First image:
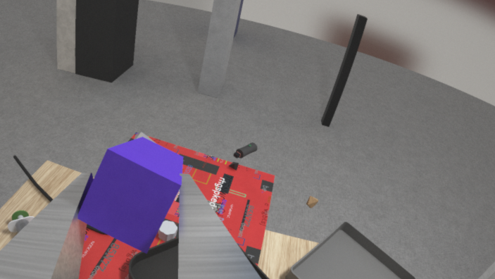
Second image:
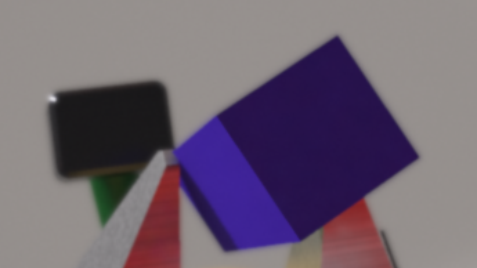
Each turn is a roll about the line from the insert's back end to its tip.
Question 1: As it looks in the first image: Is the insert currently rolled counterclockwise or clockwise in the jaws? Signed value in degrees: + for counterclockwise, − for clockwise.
-26
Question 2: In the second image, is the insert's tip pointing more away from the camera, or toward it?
Toward
